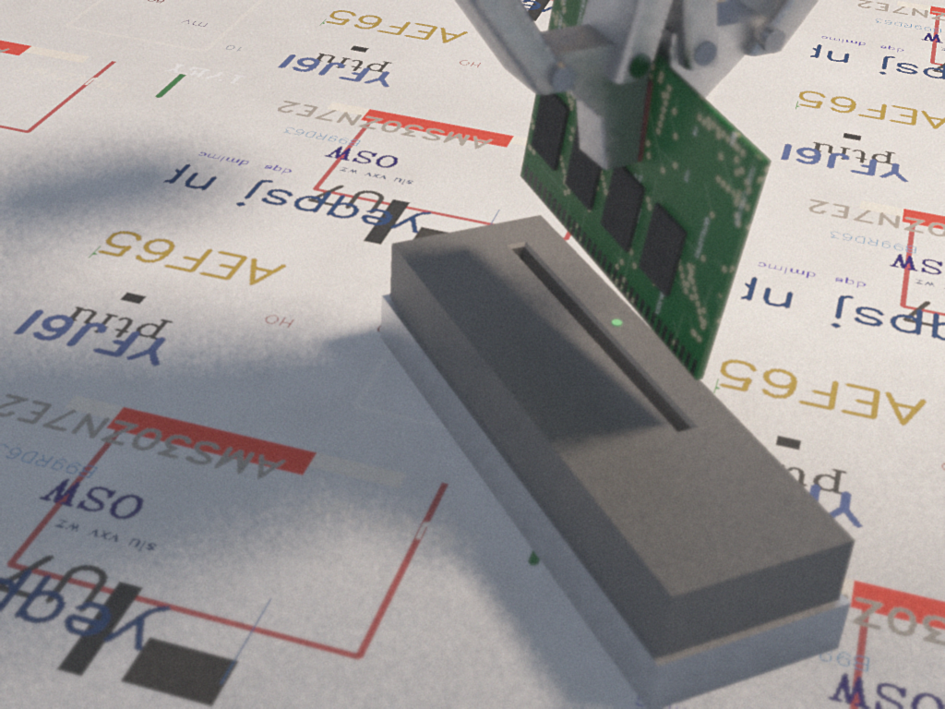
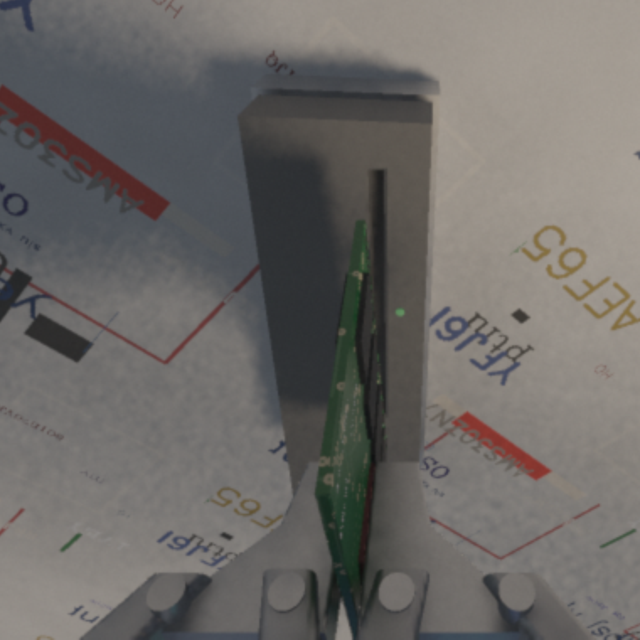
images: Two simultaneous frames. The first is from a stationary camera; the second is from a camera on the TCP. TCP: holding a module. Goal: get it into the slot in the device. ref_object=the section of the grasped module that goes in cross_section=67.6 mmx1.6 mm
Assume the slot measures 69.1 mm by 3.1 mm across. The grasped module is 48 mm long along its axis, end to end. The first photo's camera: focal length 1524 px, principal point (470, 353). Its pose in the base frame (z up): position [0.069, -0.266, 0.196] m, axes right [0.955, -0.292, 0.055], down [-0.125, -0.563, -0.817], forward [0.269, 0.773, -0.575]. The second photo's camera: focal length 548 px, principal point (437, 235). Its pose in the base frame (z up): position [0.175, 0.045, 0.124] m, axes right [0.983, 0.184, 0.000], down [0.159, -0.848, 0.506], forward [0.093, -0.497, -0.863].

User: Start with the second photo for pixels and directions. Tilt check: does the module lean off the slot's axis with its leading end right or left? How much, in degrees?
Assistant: 3° left

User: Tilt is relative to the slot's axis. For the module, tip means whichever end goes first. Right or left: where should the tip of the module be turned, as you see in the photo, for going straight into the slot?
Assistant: right

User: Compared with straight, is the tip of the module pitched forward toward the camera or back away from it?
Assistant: The tip is pitched forward toward the camera.

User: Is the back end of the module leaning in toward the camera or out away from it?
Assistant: away

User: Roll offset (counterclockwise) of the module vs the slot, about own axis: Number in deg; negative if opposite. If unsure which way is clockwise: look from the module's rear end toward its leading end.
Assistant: 2

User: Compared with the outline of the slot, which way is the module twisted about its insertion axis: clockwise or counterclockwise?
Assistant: It's twisted counterclockwise.

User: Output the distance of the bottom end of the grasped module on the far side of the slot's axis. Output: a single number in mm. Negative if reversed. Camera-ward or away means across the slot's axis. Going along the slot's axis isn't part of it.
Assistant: 0
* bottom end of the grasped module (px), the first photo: (604, 271)
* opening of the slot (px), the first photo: (594, 328)
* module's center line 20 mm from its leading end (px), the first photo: (625, 186)
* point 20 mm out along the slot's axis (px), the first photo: (605, 243)
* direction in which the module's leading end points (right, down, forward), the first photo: [-0.14, 0.75, 0.64]
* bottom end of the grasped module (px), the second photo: (374, 352)
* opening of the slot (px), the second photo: (378, 310)
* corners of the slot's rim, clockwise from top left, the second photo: (367, 170), (383, 171), (385, 416), (373, 415)
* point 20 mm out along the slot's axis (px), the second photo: (368, 373)
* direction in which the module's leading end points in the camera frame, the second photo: [-0.03, -0.60, 0.80]
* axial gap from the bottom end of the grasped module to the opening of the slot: 14 mm
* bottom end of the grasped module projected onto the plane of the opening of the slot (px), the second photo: (380, 311)
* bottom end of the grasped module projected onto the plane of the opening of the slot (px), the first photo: (597, 328)

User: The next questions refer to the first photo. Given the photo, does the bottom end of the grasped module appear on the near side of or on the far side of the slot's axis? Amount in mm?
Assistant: 0 mm
